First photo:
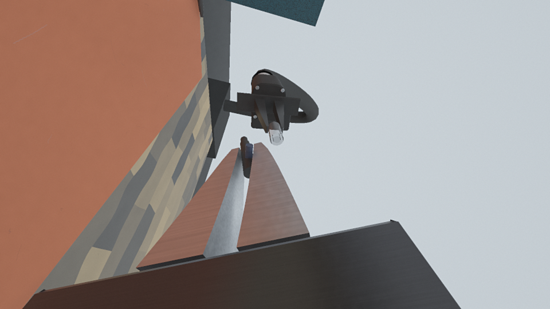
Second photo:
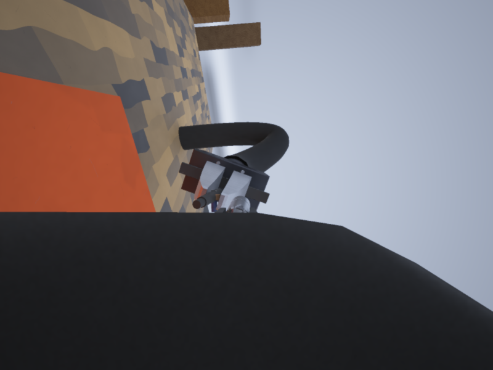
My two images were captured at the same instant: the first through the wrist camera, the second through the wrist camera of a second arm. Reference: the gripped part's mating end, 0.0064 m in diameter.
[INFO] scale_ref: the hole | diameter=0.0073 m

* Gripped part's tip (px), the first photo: (243, 139)
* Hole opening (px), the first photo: (276, 139)
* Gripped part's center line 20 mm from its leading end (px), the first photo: (246, 150)
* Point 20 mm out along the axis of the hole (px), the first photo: (279, 150)
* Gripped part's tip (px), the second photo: (196, 204)
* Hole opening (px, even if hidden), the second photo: (240, 205)
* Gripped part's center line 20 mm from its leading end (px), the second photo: (207, 199)
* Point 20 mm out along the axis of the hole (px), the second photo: (242, 198)
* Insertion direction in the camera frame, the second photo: [-0.03, 0.14, -0.99]
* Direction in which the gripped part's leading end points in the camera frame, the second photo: [-0.15, 0.11, -0.98]
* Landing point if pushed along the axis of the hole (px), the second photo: (194, 206)
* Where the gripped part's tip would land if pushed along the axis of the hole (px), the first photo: (244, 137)

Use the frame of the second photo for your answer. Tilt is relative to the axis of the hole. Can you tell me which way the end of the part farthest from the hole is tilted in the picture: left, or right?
Right

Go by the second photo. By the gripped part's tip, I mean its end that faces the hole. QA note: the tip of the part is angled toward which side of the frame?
Left

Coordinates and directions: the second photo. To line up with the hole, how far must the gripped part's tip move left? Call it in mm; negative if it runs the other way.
-30.2

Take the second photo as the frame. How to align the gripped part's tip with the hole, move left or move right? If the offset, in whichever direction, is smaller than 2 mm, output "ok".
Right

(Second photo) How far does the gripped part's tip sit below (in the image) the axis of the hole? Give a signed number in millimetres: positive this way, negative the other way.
+0.7
